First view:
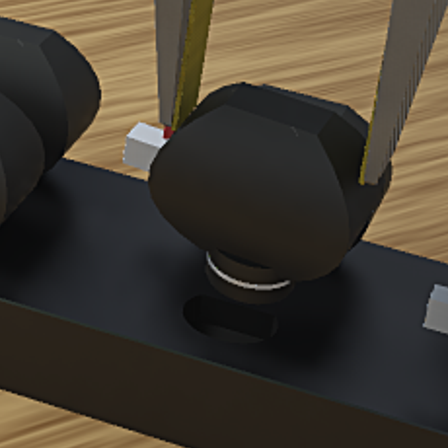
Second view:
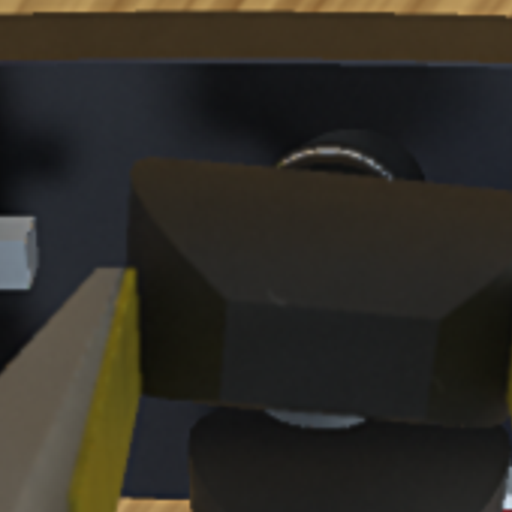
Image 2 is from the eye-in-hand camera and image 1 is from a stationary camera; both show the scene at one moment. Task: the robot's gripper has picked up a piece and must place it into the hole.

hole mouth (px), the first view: [230, 317]
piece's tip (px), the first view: [249, 277]
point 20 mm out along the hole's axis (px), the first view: [243, 237]
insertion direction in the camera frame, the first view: [-0.11, 0.94, 0.33]
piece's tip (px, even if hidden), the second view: [328, 212]
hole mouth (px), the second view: [351, 199]
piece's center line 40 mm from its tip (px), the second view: [328, 346]
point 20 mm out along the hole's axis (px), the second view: [358, 268]
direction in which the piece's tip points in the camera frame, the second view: [0.03, -0.40, 0.92]
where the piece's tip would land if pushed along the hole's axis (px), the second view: [325, 170]
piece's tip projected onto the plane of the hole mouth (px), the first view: [241, 331]
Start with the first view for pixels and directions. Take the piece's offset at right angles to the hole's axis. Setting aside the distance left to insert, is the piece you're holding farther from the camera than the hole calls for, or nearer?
Nearer
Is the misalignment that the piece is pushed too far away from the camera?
No
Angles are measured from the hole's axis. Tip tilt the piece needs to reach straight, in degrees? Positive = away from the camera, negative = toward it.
-7°
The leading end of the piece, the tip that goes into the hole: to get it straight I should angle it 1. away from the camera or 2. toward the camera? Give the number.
2
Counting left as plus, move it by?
3 mm
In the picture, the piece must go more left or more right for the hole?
More left
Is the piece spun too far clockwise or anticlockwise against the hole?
clockwise
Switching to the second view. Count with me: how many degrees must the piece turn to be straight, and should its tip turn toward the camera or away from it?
7 degrees, toward the camera.
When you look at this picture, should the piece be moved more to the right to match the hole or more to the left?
right
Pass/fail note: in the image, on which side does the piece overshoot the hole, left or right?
Left
